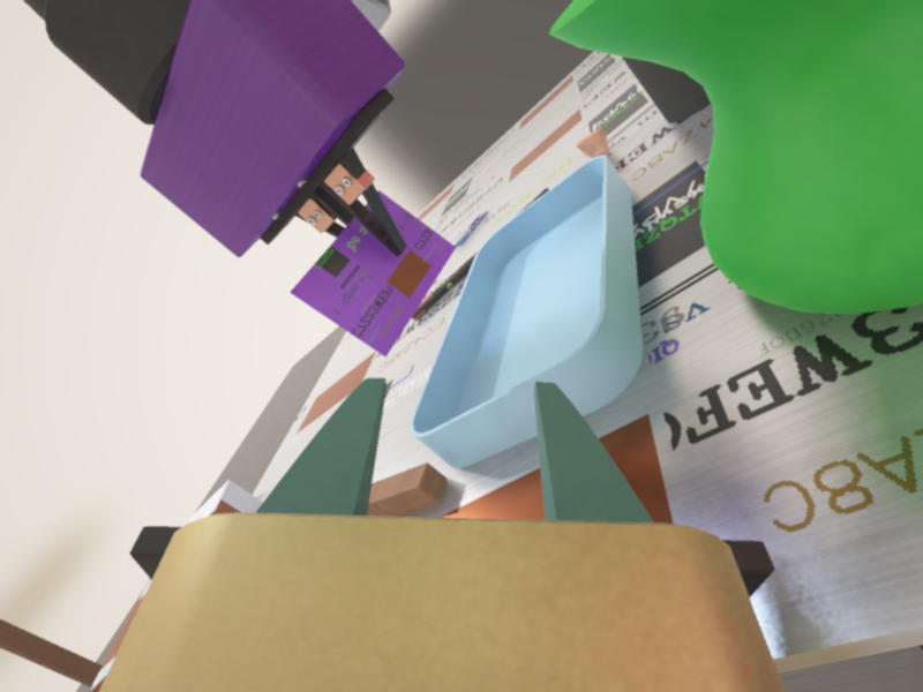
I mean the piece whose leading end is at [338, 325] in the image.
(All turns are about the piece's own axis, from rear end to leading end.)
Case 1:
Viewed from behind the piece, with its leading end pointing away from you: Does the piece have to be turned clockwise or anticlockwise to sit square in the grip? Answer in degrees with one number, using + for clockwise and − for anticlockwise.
-13
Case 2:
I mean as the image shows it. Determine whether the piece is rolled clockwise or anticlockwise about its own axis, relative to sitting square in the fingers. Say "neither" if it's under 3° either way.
Anticlockwise
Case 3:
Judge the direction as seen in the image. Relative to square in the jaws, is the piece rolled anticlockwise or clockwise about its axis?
Anticlockwise
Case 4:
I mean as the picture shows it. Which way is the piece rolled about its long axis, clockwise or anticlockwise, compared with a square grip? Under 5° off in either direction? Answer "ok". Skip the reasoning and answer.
Anticlockwise
